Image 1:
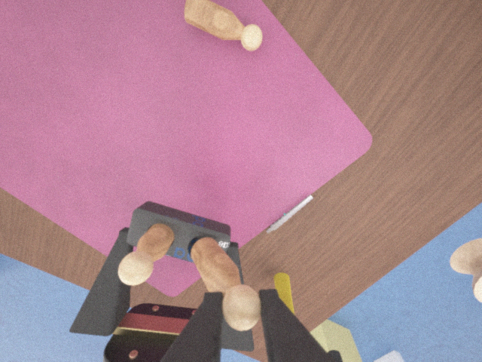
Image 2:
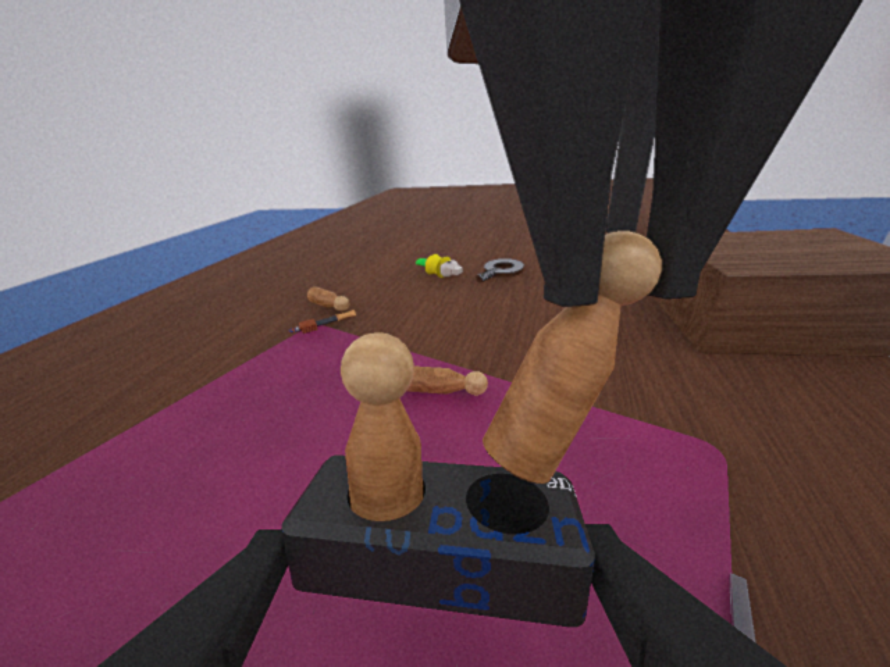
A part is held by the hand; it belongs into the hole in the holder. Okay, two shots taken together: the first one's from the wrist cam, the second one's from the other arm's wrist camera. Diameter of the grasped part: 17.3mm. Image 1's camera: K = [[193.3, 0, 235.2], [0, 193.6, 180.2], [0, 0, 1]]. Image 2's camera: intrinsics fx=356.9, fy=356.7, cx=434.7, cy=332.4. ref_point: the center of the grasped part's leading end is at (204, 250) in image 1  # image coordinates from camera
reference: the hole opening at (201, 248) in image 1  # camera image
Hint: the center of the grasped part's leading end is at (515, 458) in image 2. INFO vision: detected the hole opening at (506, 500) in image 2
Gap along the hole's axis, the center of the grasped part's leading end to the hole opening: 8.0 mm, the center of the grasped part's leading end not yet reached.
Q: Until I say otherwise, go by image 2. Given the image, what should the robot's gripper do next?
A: Tilt the part's back end 23 degrees to the left and 12 degrees nearer to the camera, pivoting on its leading end. Move the part 1 mm to the left and 5 mm nearer to the camera. Then guide it straight in.
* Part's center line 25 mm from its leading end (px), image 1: (219, 273)
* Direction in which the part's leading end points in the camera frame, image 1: [-0.45, -0.15, 0.88]
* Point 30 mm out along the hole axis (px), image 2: (512, 380)
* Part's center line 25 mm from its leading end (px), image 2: (566, 365)
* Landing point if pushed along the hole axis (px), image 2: (513, 487)
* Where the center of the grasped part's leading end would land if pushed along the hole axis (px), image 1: (206, 243)

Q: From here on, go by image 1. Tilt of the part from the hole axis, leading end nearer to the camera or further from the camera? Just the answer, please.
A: Further
